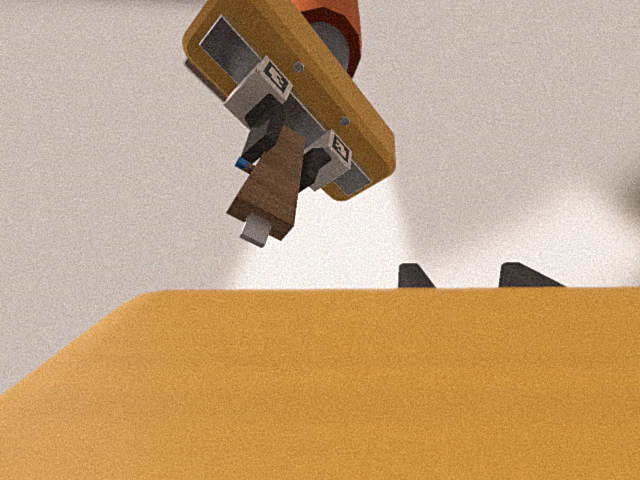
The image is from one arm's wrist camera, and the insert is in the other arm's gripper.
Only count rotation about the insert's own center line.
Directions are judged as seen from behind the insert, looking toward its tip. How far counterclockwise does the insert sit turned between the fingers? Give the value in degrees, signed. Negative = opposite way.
-15
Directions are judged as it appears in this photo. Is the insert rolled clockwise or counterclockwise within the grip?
counterclockwise
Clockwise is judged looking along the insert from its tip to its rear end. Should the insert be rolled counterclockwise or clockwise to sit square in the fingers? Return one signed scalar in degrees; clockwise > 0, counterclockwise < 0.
15
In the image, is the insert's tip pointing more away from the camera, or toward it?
toward
